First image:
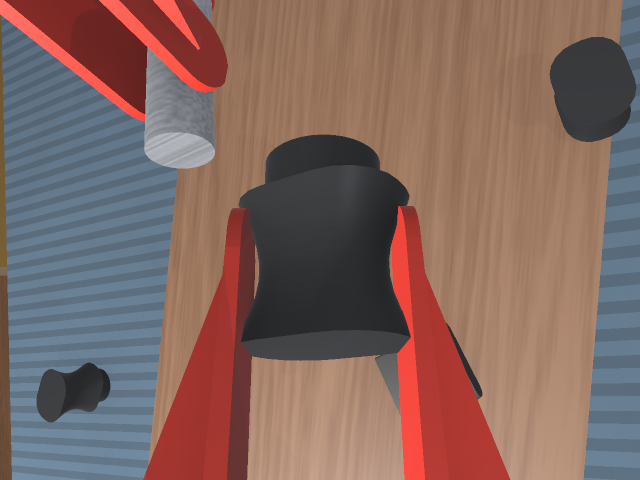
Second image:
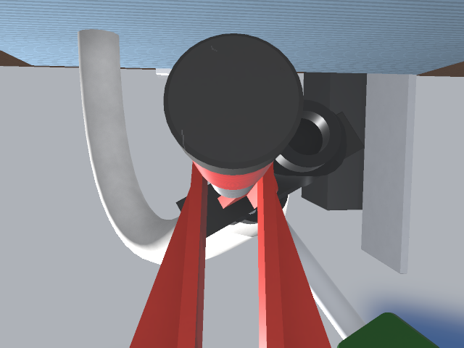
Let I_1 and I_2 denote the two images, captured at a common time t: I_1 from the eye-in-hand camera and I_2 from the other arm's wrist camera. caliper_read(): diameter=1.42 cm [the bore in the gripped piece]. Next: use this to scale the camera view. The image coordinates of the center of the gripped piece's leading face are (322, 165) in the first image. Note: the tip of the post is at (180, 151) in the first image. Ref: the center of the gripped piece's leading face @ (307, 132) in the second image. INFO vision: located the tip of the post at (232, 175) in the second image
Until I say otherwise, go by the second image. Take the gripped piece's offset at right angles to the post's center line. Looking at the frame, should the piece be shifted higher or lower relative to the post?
Lower
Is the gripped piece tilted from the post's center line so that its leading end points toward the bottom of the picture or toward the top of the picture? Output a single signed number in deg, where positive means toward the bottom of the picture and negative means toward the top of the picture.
-2.9
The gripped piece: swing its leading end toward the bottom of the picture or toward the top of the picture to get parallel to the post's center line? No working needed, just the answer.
down
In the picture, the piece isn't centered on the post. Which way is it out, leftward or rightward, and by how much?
Rightward, 23 mm
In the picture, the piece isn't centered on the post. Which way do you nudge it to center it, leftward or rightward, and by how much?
Leftward, 23 mm
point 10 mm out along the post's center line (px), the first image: (180, 198)
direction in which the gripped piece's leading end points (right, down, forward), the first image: [-0.01, -0.93, 0.37]
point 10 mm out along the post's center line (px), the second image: (232, 179)
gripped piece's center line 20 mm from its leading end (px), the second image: (292, 148)
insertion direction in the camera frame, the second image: [0.00, -0.12, -0.99]
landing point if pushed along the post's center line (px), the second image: (311, 128)
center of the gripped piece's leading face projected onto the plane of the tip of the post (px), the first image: (319, 141)
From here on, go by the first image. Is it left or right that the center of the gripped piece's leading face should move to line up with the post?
left
